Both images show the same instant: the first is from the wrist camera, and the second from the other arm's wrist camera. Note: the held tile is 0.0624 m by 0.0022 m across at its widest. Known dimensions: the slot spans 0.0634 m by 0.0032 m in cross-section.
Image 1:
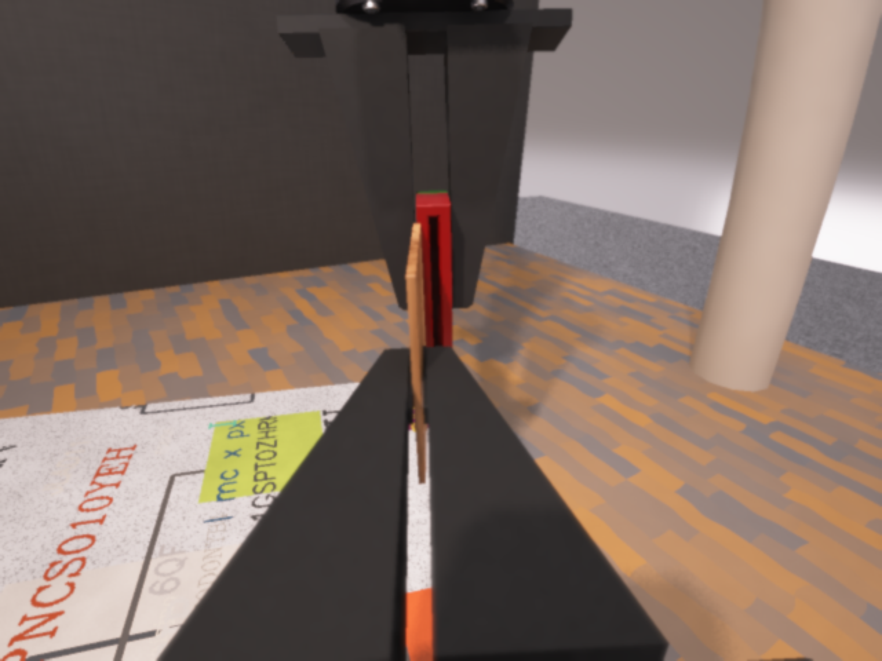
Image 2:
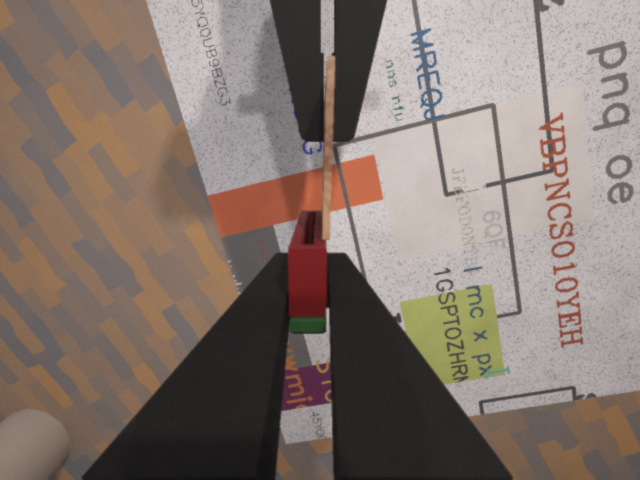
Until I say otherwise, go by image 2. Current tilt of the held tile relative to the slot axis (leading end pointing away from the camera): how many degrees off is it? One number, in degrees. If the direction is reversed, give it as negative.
0
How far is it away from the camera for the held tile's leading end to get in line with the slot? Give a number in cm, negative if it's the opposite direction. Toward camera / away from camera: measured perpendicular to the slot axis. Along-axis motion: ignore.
-0.11
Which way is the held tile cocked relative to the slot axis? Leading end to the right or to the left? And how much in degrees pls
1° left
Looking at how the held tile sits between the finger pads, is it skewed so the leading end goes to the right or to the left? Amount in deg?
1° left
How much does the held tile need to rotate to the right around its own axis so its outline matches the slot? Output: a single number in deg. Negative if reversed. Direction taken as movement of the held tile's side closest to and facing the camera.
0
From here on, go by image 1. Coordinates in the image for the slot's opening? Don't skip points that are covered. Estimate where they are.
(436, 308)
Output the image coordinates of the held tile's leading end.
(421, 312)
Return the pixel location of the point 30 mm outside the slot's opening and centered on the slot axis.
(439, 347)
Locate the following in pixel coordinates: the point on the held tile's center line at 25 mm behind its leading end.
(419, 345)
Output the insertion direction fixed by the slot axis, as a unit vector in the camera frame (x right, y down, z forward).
[-0.04, -0.42, 0.90]
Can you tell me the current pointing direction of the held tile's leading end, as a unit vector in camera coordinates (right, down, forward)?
[-0.02, -0.43, 0.90]
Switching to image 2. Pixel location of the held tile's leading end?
(324, 222)
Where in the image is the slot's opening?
(310, 224)
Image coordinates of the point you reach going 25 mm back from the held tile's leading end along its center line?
(326, 155)
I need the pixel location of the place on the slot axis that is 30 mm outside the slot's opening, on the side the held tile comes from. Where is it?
(310, 142)
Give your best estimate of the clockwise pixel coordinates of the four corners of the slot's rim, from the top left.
(308, 211), (315, 211), (313, 244), (302, 244)
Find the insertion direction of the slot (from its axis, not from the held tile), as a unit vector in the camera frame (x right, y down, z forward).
[0.00, 0.97, 0.23]
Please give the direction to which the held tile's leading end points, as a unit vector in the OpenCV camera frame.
[-0.02, 0.98, 0.22]
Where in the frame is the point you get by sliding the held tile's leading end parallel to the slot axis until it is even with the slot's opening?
(324, 223)
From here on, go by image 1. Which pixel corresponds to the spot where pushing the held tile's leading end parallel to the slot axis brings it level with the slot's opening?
(421, 312)
